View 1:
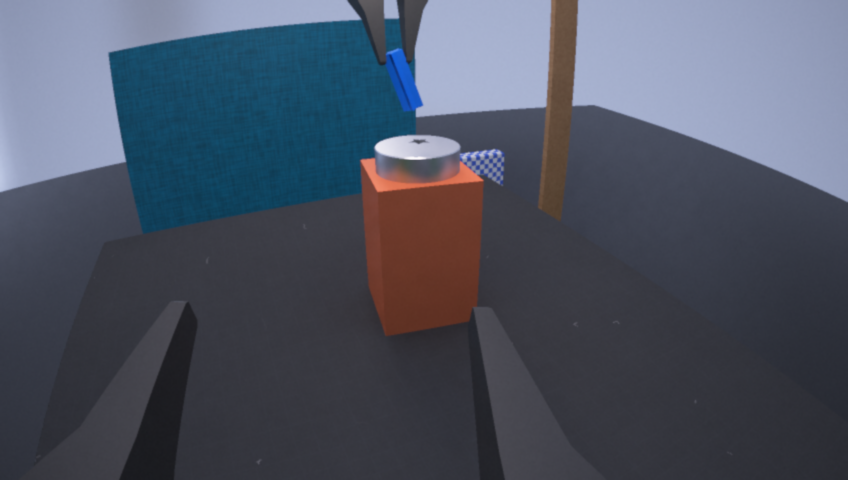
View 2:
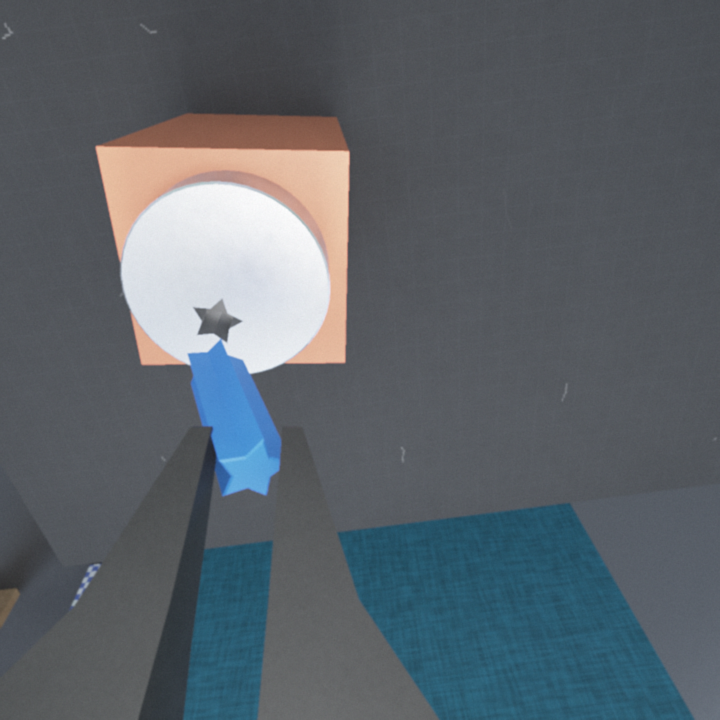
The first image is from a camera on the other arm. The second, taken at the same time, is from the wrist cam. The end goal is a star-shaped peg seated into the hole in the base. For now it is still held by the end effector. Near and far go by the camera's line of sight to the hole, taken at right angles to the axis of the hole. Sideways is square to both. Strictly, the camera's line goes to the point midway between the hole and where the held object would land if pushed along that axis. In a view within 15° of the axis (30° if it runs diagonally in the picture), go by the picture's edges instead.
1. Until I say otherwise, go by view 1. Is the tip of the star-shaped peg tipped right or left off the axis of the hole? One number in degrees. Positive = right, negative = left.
19
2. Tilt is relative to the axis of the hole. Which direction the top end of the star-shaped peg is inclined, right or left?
It is inclined to the left.
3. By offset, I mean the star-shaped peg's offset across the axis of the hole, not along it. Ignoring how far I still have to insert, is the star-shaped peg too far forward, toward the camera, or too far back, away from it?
It's too far forward.
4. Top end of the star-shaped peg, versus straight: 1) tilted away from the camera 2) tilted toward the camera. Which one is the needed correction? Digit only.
1
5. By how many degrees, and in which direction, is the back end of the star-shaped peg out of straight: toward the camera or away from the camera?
5°, toward the camera
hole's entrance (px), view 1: (419, 141)
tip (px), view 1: (414, 107)
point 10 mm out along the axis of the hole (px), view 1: (419, 127)
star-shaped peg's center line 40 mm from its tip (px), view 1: (393, 54)
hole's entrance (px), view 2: (216, 321)
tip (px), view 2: (213, 363)
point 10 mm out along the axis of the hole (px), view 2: (210, 337)
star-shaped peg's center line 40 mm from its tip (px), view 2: (250, 465)
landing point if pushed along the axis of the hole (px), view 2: (228, 321)
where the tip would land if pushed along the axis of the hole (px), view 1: (414, 141)
